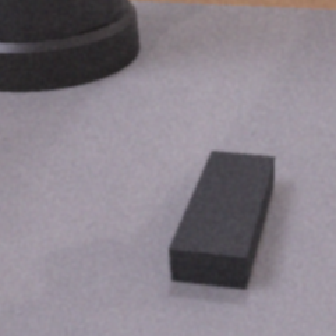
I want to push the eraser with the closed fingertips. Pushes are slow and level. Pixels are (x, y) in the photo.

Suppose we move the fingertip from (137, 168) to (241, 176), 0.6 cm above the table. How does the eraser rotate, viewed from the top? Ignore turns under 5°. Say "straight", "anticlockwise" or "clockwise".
clockwise
